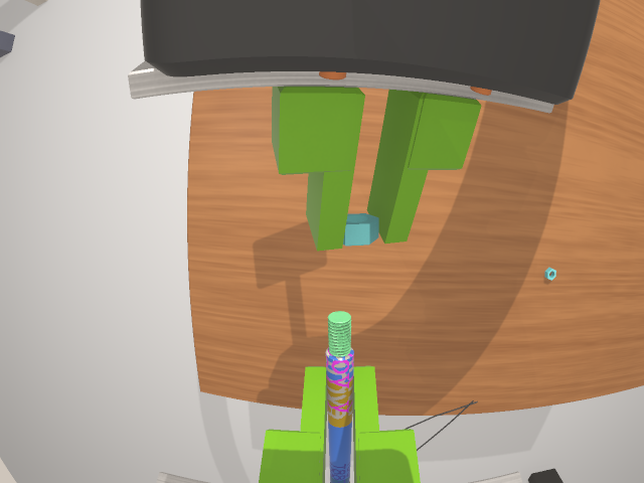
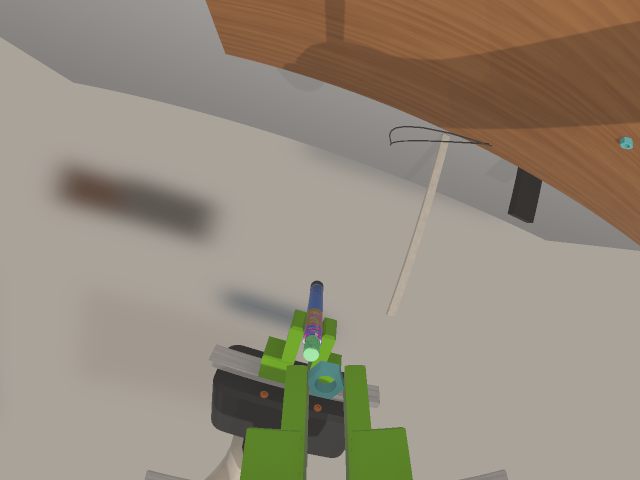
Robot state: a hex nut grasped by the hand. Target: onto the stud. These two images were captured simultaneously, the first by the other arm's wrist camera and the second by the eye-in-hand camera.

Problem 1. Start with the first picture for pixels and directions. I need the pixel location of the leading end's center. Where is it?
(356,239)
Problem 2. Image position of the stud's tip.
(339,316)
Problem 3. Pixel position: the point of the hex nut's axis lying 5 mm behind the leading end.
(355,224)
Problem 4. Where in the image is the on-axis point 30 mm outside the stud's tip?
(338,228)
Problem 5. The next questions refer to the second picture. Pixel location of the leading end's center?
(326,375)
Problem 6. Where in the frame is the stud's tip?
(311,354)
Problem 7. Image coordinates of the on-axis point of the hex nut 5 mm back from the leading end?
(325,382)
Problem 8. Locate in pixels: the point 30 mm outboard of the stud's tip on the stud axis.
(308,390)
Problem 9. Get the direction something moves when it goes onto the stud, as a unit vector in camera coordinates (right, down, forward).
[0.00, -0.13, 0.99]
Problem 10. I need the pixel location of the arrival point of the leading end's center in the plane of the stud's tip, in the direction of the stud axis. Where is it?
(325,347)
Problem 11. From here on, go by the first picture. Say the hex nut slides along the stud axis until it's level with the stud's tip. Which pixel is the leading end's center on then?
(355,307)
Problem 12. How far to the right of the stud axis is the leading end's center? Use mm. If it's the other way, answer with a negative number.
5.4
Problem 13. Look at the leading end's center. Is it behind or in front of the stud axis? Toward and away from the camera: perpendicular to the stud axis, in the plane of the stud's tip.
Behind
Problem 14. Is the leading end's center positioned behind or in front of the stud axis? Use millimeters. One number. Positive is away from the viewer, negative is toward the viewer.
6.1
